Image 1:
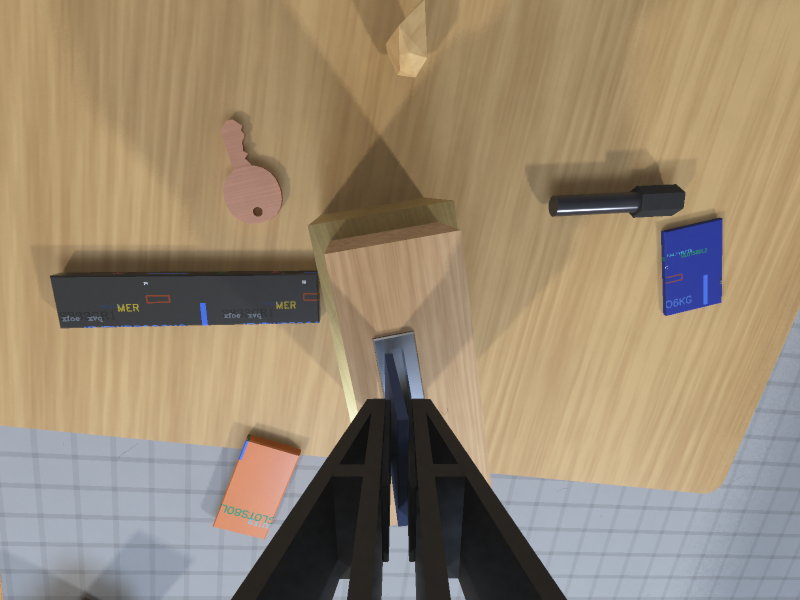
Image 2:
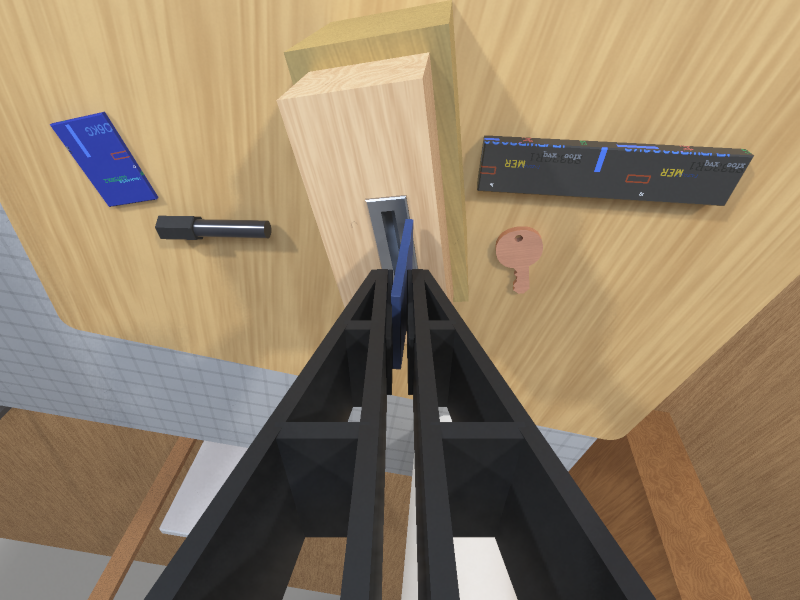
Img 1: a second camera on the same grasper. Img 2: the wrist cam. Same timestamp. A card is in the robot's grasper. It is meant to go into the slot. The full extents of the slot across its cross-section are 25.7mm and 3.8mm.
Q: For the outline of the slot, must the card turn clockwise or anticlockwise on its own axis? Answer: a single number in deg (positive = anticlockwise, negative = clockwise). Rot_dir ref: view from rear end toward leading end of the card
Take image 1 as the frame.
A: 9

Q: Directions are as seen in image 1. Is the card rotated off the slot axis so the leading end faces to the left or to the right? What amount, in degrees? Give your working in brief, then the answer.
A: Leading end at [388, 395]
30 mm back along its center line: [402, 468]
If it were straight, that would be at [402, 468]
The difference has a component of 0.0 px to the right
At about 5.11 px/mm, that's 0.0 / 5.11 = 0.0 mm
Its rear end leans asin(0.0 / 30) = 0° that way
Final answer: 0°

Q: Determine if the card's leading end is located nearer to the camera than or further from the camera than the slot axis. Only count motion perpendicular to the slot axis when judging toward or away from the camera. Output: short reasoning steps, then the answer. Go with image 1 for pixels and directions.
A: Image 1: leading end at [388, 395], slot at [403, 392]
Image 2: leading end at [409, 255], slot at [395, 250]
Let g be the gap along the axis, d the offset away from image 1's camera, and s the offset to the right in image 1
s ≈ -4.0 mm
In image 1 it looks -0.1 mm out along the axis: 0.47 g + 0.88 d + 0.03 s = -0.1
In image 2 it looks 0.6 mm out along the axis: 0.57 g - 0.76 d + 0.3 s = 0.6
Solving: g = 1.9 mm, d = -1.0 mm
Final answer: nearer
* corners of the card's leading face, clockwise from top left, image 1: [384, 353], [392, 353], [393, 434], [385, 435]
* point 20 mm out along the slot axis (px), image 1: [414, 433]
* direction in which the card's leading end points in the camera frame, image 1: [-0.11, -0.26, 0.96]
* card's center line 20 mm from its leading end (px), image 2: [401, 301]
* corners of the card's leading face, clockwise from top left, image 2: [405, 218], [413, 218], [412, 288], [405, 287]
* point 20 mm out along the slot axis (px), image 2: [386, 295]
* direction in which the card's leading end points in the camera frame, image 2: [0.11, -0.65, 0.75]
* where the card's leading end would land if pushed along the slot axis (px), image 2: [409, 252]
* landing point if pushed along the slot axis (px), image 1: [388, 392]
